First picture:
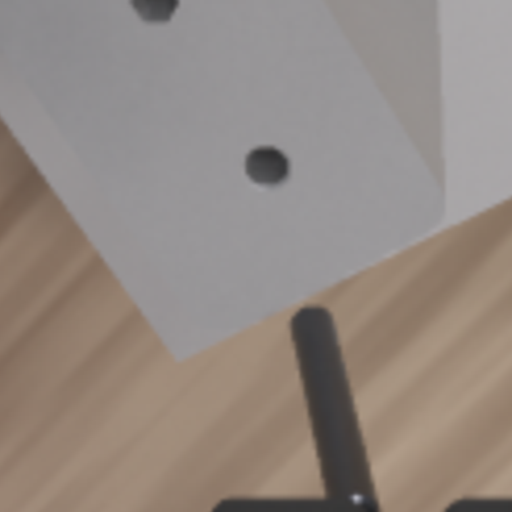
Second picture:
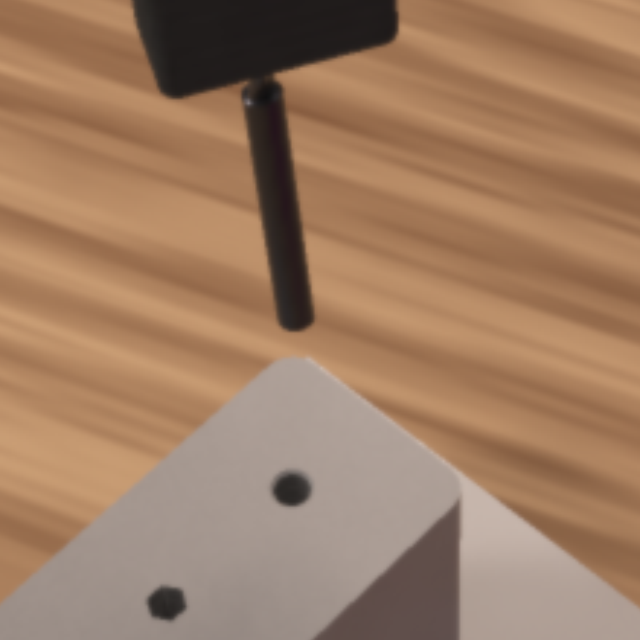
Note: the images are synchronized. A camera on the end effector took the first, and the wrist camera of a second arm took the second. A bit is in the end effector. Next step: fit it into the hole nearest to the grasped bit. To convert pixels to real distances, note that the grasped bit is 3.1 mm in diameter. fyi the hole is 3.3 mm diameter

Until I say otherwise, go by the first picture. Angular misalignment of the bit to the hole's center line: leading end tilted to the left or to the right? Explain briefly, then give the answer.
Leading end at [311, 322]
10 mm back along its center line: [329, 399]
If it were straight, that would be at [306, 400]
The difference has a component of 22.8 px to the right
At about 15.48 px/mm, that's 22.8 / 15.48 = 1.5 mm
Its back end leans asin(1.5 / 10) = 9° that way, so its leading end points to the left
Final answer: left

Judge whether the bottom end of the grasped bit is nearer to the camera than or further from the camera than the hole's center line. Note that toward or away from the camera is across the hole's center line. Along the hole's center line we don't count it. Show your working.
The first picture: leading end at [311, 322], hole at [265, 168]
The second picture: leading end at [296, 320], hole at [292, 488]
Let g be the gap along the axis, d the offset away from the first picture's camera, and s the offset to the right in the first picture
s ≈ 4.3 mm
In the first picture it looks 10.1 mm out along the axis: 0.45 g + 0.89 d - 0.02 s = 10.1
In the second picture it looks 1.9 mm across the axis (right is positive): 1.0 d - 0.08 s = 1.9
Solving: g = 18.2 mm, d = 2.2 mm
Final answer: further

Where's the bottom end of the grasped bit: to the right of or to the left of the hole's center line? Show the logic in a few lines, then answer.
Leading end at [311, 322], hole at [265, 168]
Gap along the axis ≈ 18.0 mm
Pushed straight in, it lands at [320, 200]
Its miss has a component of 57.0 px to the right
Scale that way ≈ 13.36 px/mm
Offset = 57.0 / 13.36 = 4.3 mm
Final answer: right

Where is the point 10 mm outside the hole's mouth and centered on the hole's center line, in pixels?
[258, 231]

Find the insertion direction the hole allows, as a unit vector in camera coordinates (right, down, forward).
[0.00, -0.49, 0.87]

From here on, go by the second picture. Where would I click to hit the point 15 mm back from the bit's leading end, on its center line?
[275, 179]

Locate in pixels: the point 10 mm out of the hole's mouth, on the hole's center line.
[284, 424]

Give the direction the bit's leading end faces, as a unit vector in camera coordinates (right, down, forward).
[0.08, 0.57, 0.82]

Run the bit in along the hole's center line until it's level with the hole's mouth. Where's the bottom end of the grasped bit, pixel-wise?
[308, 443]

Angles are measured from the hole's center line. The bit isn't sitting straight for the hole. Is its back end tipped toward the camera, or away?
Away

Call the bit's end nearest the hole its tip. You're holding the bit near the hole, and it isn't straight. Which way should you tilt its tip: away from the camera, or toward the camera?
away
